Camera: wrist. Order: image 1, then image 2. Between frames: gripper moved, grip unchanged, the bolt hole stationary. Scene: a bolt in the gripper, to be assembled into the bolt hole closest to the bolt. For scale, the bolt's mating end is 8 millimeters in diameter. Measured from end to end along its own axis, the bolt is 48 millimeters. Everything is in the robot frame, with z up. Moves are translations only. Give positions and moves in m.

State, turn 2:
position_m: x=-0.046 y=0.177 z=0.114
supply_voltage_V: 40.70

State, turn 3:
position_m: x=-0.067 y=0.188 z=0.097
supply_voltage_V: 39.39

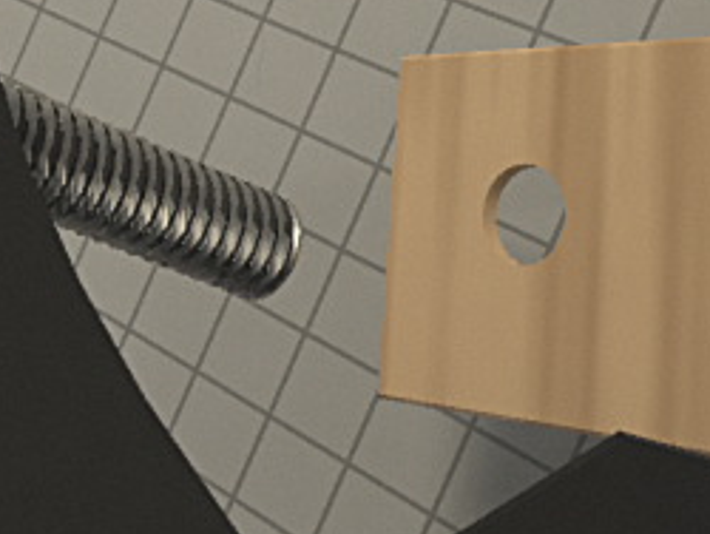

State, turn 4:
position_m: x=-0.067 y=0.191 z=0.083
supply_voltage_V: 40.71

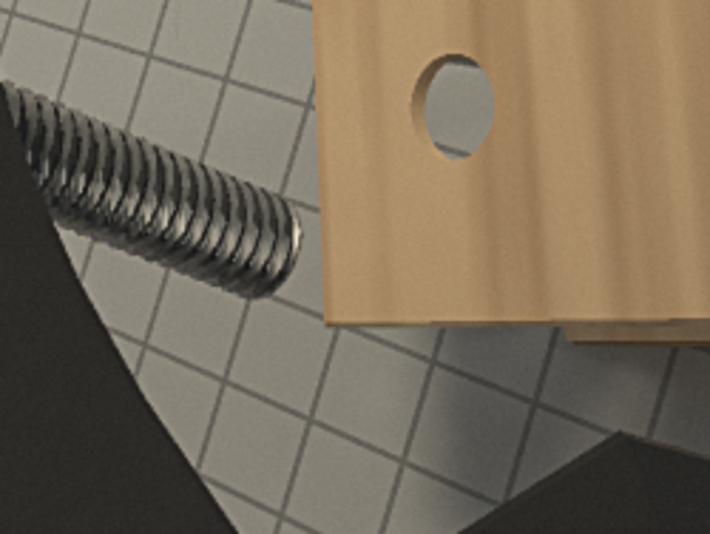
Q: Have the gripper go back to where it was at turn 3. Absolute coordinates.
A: x=-0.067 y=0.188 z=0.097
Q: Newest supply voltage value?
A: 40.71 V
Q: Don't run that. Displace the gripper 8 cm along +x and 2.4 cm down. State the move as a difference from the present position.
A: x=0.080 y=0.000 z=-0.024
